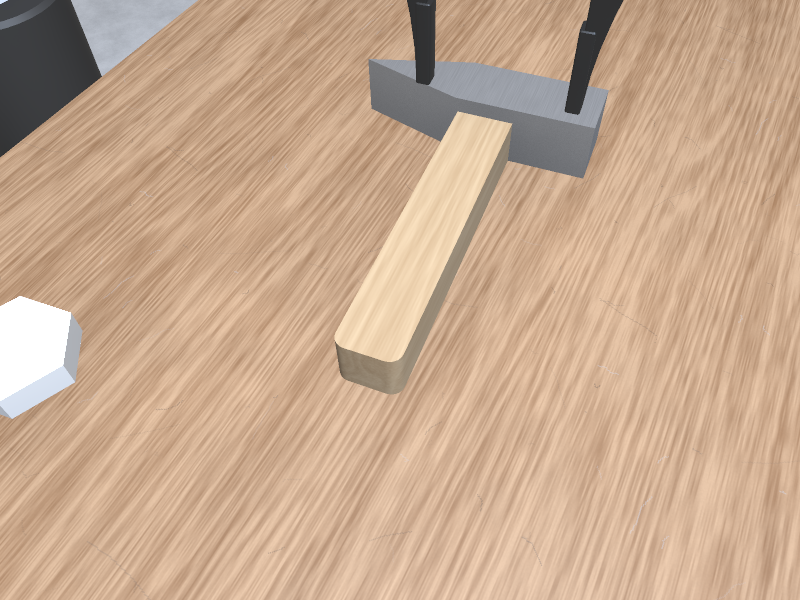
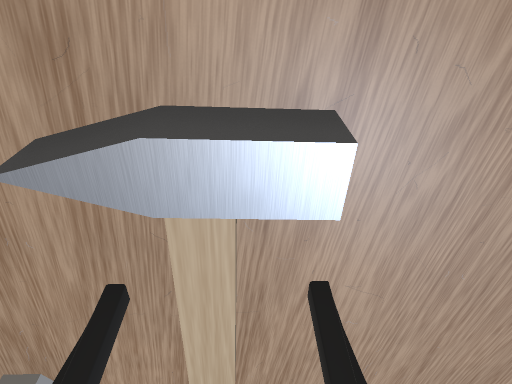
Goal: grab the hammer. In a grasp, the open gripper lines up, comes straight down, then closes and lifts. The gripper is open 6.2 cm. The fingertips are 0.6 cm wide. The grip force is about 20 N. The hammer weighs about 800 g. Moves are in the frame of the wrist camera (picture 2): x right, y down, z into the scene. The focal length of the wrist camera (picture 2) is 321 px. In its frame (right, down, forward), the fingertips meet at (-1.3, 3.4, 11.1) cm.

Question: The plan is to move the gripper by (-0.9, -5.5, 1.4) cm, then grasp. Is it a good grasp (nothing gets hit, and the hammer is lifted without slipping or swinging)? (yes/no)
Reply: no
